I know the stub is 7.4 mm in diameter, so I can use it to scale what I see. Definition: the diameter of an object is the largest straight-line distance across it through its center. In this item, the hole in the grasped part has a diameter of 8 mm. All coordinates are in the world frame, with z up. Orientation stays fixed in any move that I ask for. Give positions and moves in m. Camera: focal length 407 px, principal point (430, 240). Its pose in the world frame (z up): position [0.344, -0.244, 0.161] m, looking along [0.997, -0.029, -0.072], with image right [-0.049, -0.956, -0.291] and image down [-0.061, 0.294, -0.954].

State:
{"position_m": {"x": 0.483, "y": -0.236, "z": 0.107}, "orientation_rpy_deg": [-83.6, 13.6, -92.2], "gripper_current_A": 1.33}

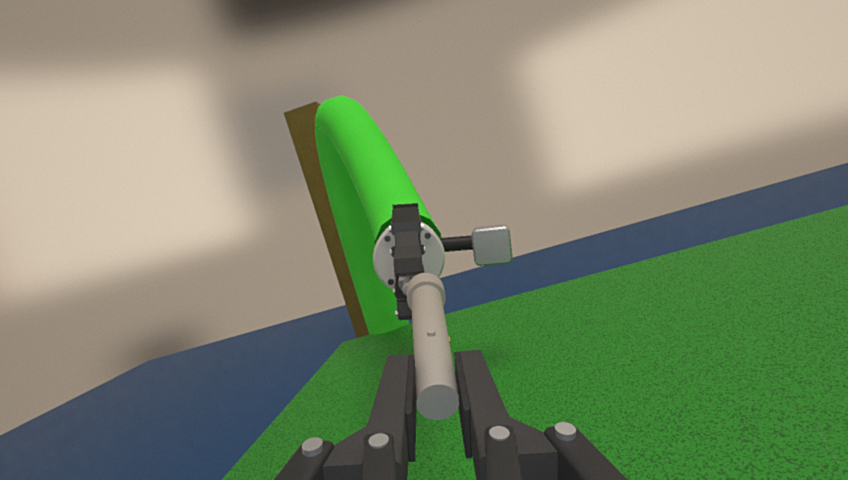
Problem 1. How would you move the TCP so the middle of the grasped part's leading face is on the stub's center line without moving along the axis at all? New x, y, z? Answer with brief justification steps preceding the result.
Now at {"x": 0.483, "y": -0.236, "z": 0.107}
Move by {"x": 0.000, "y": 0.008, "z": 0.002}
x: 0.483 + 0.000 = 0.483
y: -0.236 + 0.008 = -0.228
z: 0.107 + 0.002 = 0.109
So: {"x": 0.483, "y": -0.228, "z": 0.109}

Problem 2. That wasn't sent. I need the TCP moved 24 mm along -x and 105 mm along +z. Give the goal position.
{"x": 0.459, "y": -0.236, "z": 0.212}

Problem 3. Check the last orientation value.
[-83.6, 13.6, -92.2]
